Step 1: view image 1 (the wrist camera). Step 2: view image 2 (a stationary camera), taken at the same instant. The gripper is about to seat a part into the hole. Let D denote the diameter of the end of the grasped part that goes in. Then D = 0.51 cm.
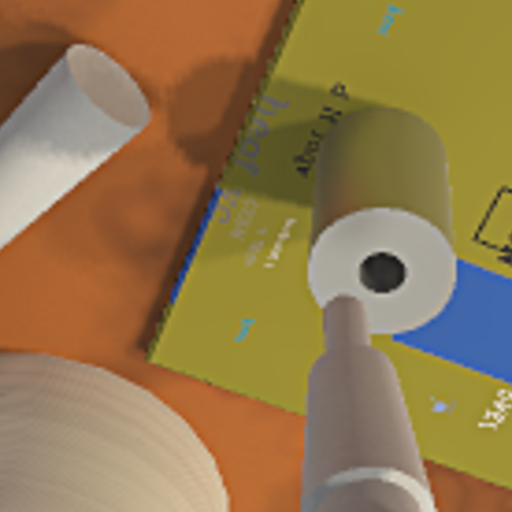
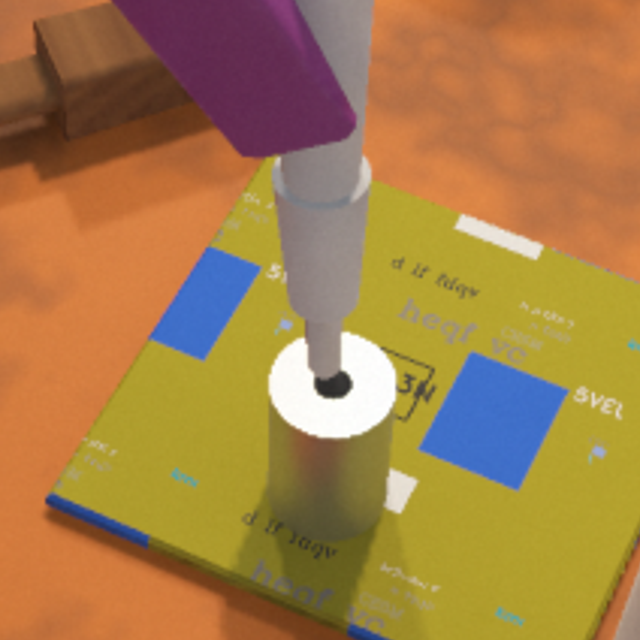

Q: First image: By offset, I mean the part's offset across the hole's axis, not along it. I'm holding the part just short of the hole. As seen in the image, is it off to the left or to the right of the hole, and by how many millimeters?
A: To the left, 4 mm

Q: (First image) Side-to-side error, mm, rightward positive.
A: -4 mm

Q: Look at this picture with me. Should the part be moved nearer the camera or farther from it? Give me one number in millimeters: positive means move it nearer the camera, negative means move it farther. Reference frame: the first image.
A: -1 mm

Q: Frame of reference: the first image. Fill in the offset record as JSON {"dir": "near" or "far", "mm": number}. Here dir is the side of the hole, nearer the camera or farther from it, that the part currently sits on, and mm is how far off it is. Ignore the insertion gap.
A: {"dir": "near", "mm": 1}

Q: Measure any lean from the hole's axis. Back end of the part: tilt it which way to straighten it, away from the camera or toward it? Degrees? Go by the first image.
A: Away from the camera, 2.5°

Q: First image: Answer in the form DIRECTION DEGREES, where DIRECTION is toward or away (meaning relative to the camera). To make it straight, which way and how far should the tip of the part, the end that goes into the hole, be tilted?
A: toward 2.5

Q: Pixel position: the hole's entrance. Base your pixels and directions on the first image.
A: (382, 273)

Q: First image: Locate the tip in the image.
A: (344, 310)

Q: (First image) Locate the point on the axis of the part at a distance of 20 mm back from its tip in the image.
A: (355, 409)

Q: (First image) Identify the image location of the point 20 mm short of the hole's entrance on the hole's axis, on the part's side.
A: (381, 369)

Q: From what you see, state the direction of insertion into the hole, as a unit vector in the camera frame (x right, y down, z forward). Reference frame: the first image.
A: [0.08, -0.61, 0.79]

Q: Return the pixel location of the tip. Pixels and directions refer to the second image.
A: (324, 366)

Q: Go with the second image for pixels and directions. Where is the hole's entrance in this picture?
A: (332, 383)

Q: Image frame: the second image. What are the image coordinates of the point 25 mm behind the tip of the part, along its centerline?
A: (322, 244)

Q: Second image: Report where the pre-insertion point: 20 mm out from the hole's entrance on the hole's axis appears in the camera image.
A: (337, 300)

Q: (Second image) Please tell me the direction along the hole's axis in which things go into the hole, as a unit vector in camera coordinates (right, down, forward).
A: [-0.04, 0.66, 0.75]

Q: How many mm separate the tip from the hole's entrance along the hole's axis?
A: 10 mm

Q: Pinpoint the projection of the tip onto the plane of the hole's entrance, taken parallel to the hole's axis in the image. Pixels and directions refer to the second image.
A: (322, 408)

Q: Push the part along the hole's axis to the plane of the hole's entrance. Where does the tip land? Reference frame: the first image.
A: (345, 263)

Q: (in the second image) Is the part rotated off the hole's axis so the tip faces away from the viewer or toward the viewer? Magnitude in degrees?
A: 4.8° toward

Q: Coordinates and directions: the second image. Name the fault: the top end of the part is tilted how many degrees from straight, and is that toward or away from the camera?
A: 4.8 degrees away from the camera

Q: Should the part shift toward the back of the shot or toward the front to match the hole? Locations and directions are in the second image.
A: Toward the back

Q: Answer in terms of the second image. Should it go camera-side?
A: No.
